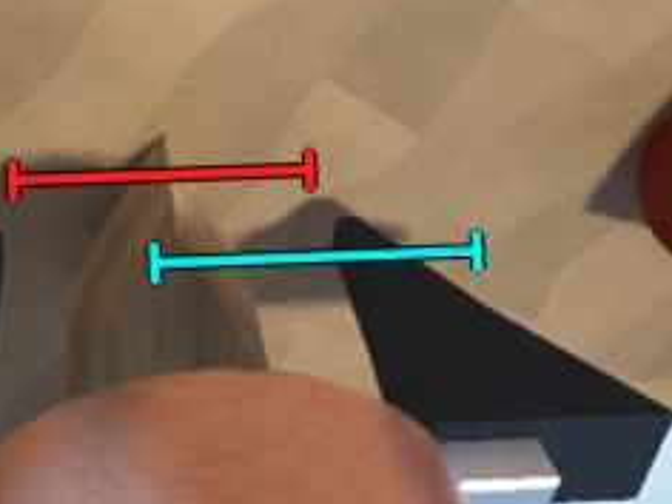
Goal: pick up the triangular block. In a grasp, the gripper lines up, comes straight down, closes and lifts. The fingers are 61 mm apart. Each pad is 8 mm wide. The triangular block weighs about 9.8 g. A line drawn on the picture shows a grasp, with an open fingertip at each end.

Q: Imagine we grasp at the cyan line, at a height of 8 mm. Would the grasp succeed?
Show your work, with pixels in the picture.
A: Open fingertips: (154, 263) and (477, 250)
Way in: a finger hits the triangular block at (145, 352).
Answer: No.
